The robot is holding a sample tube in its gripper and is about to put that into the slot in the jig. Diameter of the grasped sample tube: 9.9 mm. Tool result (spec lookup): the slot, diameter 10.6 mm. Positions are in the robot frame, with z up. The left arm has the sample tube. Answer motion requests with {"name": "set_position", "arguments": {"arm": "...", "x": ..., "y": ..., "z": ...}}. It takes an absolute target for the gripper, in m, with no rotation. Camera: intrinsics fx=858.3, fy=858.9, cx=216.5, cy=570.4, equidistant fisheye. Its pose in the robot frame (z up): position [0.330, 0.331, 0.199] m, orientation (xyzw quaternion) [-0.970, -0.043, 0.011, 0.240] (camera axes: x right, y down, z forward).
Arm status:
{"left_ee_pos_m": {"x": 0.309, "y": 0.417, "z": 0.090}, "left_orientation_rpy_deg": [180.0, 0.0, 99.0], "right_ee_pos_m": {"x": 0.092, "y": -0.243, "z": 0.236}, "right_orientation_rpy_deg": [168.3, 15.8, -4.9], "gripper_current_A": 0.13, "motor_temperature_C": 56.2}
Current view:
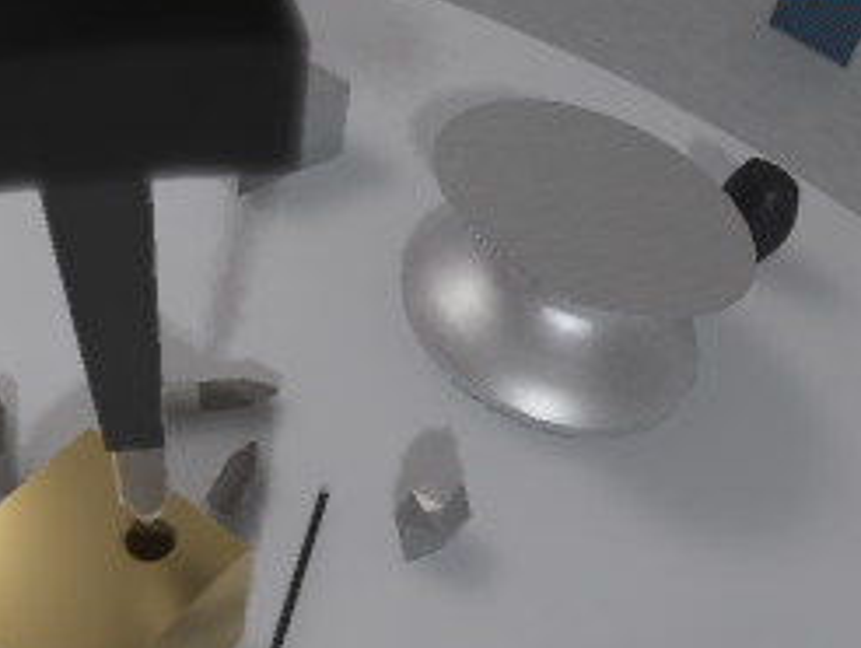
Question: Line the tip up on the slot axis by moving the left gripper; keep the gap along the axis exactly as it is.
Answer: {"name": "set_position", "arguments": {"arm": "left", "x": 0.309, "y": 0.417, "z": 0.090}}
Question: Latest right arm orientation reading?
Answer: [168.3, 15.8, -4.9]
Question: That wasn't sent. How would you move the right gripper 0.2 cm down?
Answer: {"name": "set_position", "arguments": {"arm": "right", "x": 0.092, "y": -0.243, "z": 0.234}}
